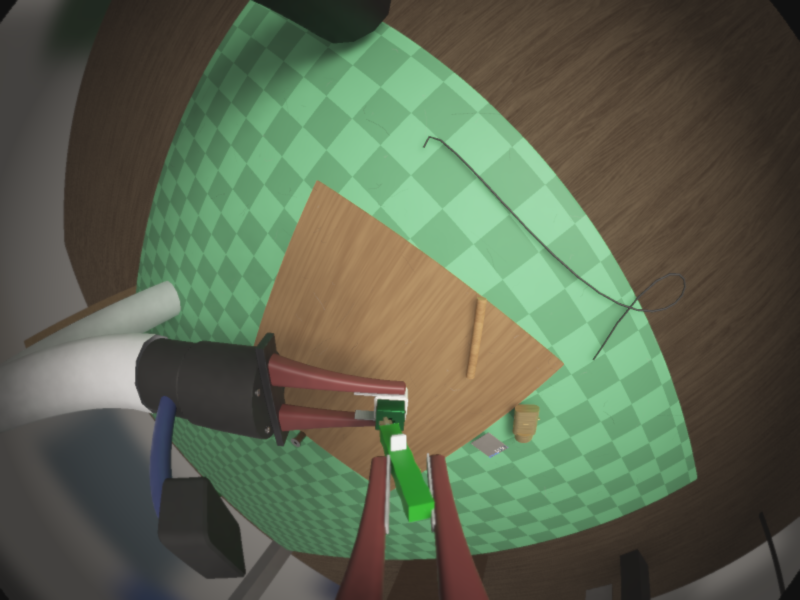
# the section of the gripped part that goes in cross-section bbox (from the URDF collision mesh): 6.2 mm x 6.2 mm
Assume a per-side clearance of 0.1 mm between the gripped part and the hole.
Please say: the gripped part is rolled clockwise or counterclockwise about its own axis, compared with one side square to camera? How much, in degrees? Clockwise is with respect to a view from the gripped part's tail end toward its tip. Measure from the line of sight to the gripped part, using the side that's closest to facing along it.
Can't tell exactly from this view: somewhere between 39° clockwise and 4° clockwise. I'd look again from closer, or from another side.
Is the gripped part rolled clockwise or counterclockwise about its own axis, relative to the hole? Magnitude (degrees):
Hard to tell from this view: somewhere between 22° clockwise and 13° counterclockwise. A closer look or another angle would help.
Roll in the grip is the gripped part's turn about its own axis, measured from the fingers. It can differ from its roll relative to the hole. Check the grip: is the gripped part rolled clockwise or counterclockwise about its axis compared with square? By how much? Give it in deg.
Can't tell exactly from this view: probably between 28° clockwise and 6° counterclockwise. I'd look again from closer, or from another side.
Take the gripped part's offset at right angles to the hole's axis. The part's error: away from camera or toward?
Toward the camera.
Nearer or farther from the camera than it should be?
nearer
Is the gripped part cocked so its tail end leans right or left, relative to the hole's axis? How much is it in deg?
13° right
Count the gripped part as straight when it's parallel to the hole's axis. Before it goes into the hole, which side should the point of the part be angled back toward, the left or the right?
It should be angled back toward the right.
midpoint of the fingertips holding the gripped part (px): (408, 460)
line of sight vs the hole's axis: 45°
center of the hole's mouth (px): (390, 421)
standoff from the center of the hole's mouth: 2.34 cm
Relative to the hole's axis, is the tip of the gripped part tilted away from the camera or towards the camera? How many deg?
14° away
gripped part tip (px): (385, 421)
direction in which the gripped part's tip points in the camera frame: [-0.22, -0.17, 0.96]
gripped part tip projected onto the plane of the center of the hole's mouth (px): (386, 394)
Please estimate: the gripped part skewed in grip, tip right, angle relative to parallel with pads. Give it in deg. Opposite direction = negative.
-14
